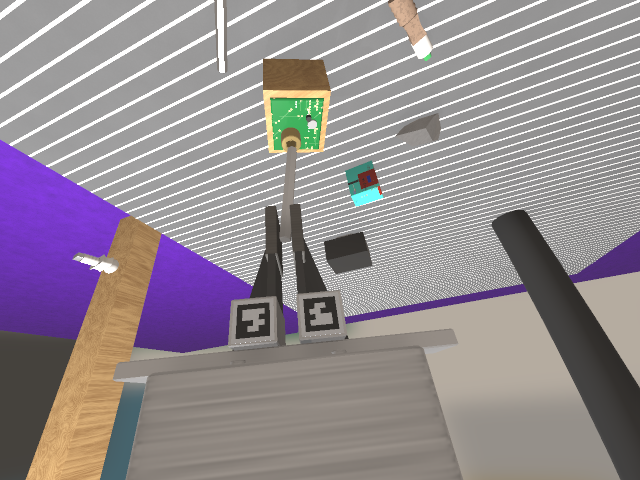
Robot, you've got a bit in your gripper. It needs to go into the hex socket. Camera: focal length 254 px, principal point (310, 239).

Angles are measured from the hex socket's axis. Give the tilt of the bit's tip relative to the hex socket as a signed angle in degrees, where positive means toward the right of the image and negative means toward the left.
+6°
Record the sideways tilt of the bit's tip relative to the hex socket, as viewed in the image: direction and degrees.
Right, 6°
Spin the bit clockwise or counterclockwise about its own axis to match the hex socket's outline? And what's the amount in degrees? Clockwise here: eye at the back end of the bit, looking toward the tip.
Unclear from this view: probably between 26 degrees clockwise and 2 degrees counterclockwise. A closer look or another angle would help.
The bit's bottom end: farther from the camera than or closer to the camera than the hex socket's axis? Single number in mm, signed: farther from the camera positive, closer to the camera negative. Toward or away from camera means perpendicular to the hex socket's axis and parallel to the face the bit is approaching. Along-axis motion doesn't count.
-2.0
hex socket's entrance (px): (291, 144)
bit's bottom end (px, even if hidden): (292, 149)
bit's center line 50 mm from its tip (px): (287, 210)
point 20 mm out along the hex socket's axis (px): (293, 164)
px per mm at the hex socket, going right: 1.5
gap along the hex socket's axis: 7.8 mm
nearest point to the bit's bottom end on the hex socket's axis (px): (292, 152)
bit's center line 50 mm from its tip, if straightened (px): (297, 209)
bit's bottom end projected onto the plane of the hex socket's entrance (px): (291, 142)
